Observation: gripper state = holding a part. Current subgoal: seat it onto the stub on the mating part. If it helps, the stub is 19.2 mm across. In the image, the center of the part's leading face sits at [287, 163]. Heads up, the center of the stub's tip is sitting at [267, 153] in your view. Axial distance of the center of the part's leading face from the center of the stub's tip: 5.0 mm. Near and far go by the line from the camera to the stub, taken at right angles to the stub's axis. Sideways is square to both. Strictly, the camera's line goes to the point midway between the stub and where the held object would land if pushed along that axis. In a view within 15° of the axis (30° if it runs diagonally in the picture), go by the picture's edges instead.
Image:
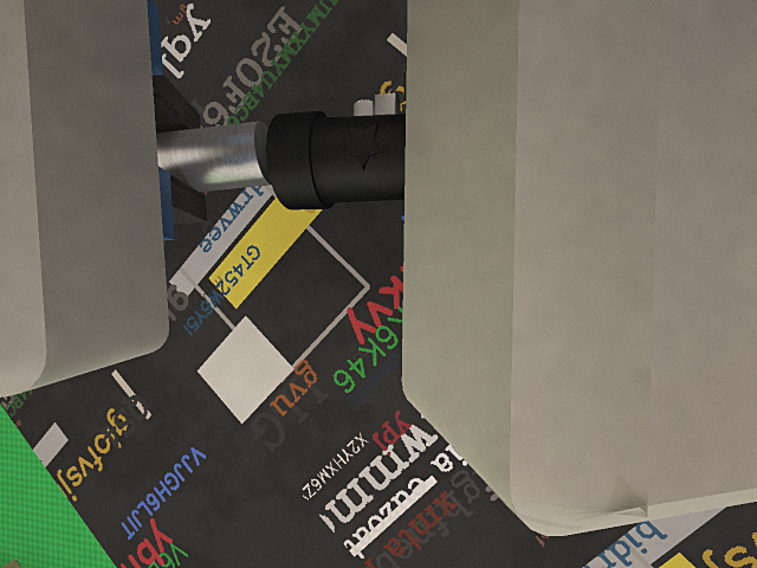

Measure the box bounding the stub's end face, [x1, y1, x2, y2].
[254, 121, 278, 184]
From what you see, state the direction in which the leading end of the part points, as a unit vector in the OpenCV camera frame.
[-0.98, -0.02, 0.18]
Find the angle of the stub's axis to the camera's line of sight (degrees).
70
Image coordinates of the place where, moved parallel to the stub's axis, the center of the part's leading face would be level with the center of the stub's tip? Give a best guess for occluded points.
[272, 165]
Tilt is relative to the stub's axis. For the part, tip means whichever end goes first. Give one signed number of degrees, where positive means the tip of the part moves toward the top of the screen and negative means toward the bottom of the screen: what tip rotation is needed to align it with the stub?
-3
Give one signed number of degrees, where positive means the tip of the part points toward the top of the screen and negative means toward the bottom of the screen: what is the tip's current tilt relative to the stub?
3
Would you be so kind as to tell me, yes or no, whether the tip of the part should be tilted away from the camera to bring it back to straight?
No
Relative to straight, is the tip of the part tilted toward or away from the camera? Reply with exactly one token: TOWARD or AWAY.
AWAY
